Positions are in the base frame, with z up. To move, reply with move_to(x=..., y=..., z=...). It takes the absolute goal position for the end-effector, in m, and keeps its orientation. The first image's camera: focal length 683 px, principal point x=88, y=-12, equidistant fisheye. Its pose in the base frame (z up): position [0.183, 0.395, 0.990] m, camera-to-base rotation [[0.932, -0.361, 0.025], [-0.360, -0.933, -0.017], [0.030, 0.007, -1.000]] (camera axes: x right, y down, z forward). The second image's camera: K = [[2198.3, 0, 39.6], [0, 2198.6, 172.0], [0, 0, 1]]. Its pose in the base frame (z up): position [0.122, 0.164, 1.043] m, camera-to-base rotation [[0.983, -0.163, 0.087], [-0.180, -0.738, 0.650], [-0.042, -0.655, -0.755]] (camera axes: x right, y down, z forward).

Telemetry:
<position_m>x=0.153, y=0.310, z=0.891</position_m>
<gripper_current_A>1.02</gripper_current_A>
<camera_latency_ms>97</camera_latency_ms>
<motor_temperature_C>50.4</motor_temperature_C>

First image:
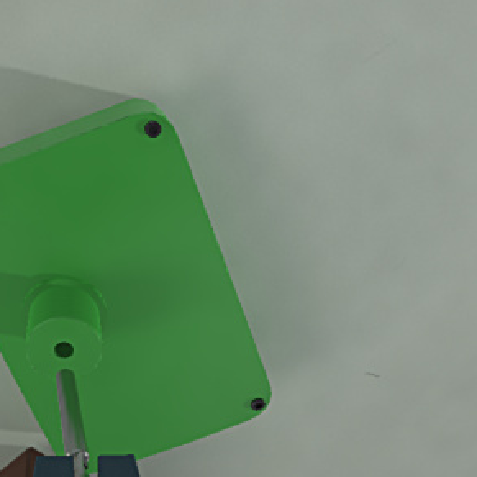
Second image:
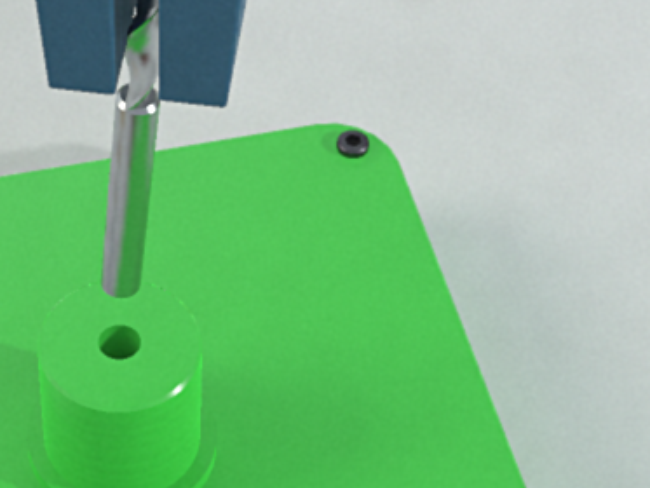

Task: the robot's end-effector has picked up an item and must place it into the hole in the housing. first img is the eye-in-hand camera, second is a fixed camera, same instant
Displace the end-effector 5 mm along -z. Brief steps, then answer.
Now at x=0.153, y=0.310, z=0.891
Move by x=0.000, y=0.000, z=-0.005
x: 0.153 + 0.000 = 0.153
y: 0.310 + 0.000 = 0.310
z: 0.891 - 0.005 = 0.886
Final answer: move_to(x=0.153, y=0.310, z=0.886)
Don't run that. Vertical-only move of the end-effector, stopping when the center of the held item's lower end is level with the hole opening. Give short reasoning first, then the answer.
Now at x=0.153, y=0.310, z=0.891
Move by x=0.000, y=0.000, z=-0.011
x: 0.153 + 0.000 = 0.153
y: 0.310 + 0.000 = 0.310
z: 0.891 - 0.011 = 0.880
Final answer: move_to(x=0.153, y=0.310, z=0.880)
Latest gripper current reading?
1.02 A
